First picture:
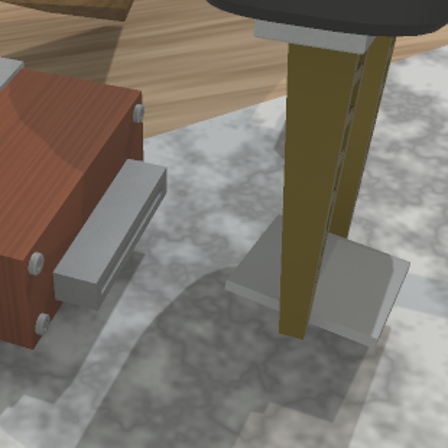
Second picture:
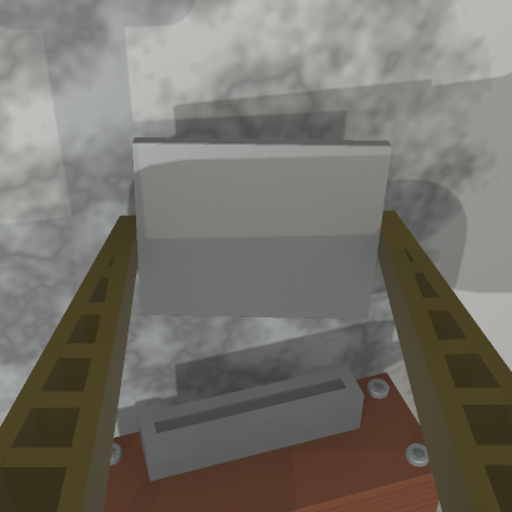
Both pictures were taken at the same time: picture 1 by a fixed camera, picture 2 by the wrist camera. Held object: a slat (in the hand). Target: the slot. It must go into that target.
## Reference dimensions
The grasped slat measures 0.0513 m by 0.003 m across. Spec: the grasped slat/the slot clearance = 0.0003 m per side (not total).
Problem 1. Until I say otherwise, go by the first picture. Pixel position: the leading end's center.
(252, 248)

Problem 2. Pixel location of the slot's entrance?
(134, 234)

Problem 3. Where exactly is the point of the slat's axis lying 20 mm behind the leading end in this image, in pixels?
(318, 273)

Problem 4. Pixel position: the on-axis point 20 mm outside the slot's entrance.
(195, 249)

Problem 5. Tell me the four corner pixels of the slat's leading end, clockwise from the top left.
(278, 213), (275, 222), (223, 289), (226, 279)

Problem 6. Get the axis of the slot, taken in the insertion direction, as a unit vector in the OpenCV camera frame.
[-0.91, -0.19, 0.36]

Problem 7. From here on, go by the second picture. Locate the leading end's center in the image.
(253, 313)

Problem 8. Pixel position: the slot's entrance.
(251, 404)

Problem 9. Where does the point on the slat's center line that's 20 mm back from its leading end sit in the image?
(257, 237)

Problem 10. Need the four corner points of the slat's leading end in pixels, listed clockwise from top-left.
(142, 307), (365, 311), (368, 319), (140, 315)

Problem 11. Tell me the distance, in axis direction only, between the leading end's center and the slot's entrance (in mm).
37.4

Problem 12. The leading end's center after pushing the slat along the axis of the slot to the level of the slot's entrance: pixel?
(253, 419)

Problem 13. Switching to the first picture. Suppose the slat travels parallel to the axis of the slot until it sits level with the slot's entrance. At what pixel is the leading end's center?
(134, 221)

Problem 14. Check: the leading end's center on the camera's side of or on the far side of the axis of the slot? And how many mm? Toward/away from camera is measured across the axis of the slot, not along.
2.5 mm to the camera's side

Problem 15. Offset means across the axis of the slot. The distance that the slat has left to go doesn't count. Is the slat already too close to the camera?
Yes

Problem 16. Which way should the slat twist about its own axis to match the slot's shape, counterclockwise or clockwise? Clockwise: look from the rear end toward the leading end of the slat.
Counterclockwise

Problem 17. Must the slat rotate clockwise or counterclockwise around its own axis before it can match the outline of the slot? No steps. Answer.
Counterclockwise

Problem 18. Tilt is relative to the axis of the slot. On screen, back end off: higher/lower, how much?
Lower, 7°

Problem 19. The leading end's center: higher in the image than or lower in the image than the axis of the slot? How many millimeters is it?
4.2 mm higher

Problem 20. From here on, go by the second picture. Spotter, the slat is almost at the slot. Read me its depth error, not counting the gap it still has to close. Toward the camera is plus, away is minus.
+4.9 mm

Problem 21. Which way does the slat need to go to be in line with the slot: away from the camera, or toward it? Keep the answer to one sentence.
It needs to go away from the camera.

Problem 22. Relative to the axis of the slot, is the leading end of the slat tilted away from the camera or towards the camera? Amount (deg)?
7° towards
